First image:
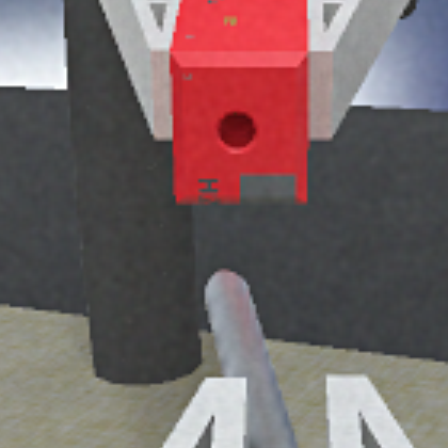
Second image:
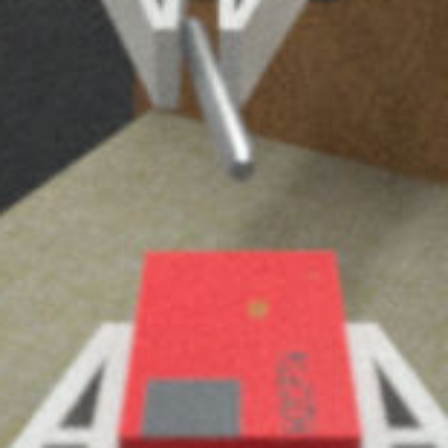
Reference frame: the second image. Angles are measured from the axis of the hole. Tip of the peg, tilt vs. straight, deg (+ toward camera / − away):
-4°

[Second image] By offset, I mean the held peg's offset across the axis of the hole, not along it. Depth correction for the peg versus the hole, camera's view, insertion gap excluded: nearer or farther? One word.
farther

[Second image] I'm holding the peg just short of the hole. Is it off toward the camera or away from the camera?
It's off toward the camera.

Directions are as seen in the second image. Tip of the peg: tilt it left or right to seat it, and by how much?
Left by 8°

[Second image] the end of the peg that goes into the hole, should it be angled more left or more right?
left
